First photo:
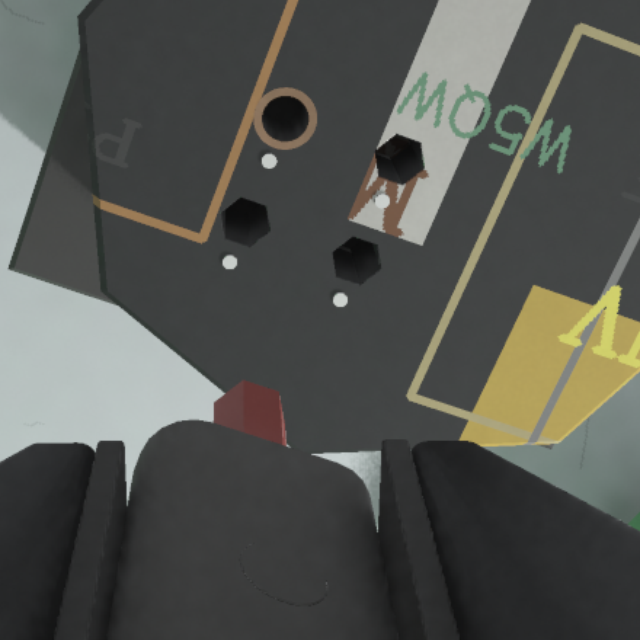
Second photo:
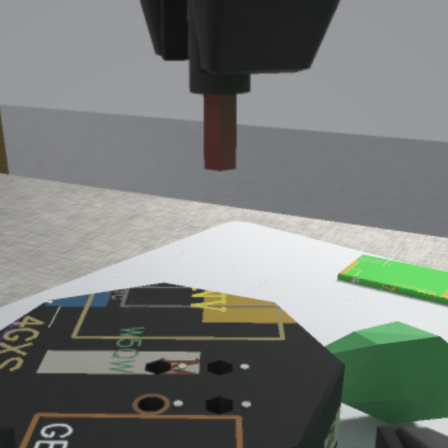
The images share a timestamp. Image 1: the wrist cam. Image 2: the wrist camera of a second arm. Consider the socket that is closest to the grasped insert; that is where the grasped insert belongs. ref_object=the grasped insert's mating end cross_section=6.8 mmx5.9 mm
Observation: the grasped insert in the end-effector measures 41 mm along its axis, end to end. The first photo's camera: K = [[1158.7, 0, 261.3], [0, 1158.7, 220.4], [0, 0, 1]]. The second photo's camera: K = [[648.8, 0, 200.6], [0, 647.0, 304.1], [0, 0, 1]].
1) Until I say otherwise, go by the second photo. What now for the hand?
It's lined up and straight, so slide it straight in.
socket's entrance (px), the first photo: (245, 222)
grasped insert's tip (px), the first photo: (249, 411)
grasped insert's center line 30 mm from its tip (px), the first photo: (255, 627)
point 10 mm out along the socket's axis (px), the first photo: (245, 247)
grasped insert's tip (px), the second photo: (220, 167)
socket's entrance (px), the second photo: (219, 405)
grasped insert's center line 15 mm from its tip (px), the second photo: (220, 82)
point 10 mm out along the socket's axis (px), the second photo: (219, 366)
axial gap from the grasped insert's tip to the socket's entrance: 53.3 mm
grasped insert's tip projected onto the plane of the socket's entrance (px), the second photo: (219, 405)
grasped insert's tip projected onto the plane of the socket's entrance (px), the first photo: (245, 222)
